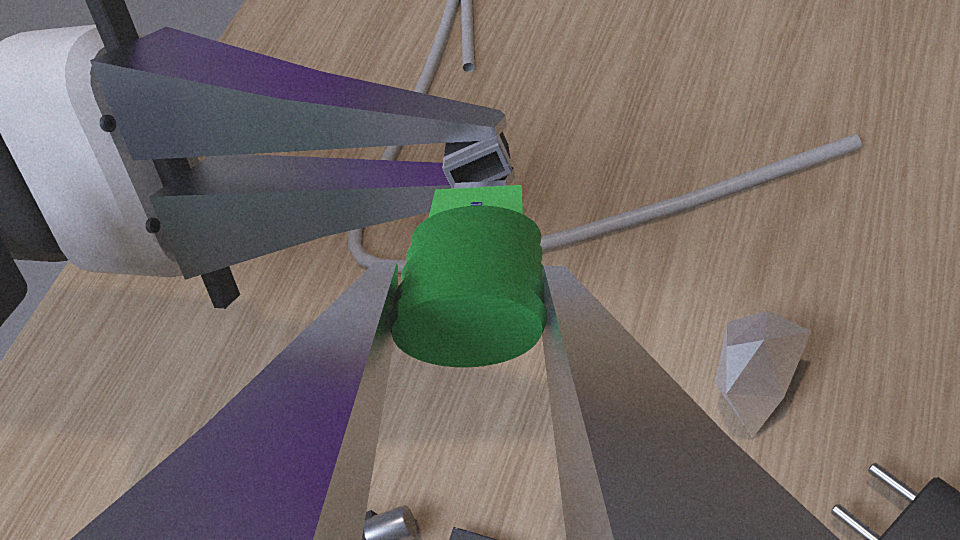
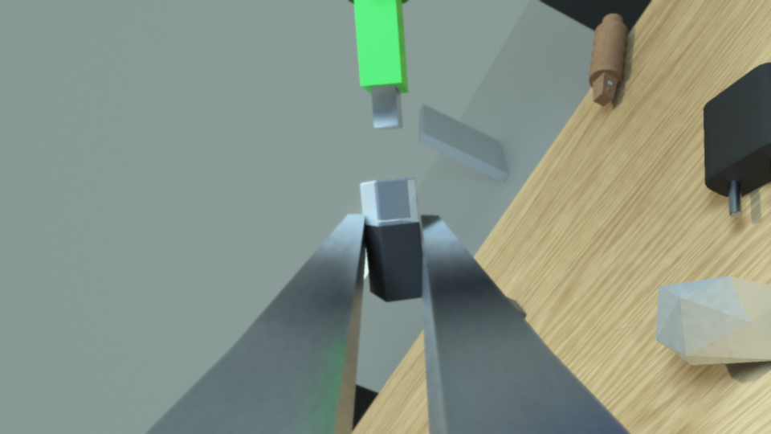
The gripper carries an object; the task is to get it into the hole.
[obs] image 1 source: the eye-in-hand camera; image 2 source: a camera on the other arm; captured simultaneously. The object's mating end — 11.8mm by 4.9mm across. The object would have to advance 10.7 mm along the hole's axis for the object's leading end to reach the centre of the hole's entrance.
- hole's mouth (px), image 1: (477, 170)
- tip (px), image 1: (481, 191)
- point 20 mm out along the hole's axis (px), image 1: (477, 198)
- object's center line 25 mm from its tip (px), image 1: (476, 234)
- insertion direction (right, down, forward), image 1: [0.00, -0.42, 0.91]
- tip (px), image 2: (389, 128)
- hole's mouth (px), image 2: (386, 180)
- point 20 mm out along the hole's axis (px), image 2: (377, 83)
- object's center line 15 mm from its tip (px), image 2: (383, 55)
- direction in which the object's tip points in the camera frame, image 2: [0.07, 0.99, 0.09]
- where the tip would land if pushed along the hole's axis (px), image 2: (393, 179)
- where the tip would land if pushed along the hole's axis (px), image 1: (480, 176)
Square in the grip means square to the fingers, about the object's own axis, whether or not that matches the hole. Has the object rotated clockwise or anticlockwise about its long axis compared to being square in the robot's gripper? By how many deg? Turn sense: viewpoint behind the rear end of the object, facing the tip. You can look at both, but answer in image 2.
6° anticlockwise
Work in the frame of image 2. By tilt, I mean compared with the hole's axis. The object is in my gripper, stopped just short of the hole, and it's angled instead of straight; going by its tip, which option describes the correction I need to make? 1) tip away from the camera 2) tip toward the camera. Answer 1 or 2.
2
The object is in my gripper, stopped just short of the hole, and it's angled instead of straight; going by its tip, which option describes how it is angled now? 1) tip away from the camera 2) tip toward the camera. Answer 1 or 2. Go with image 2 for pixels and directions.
1
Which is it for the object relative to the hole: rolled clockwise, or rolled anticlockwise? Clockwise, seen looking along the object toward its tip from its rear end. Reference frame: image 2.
clockwise
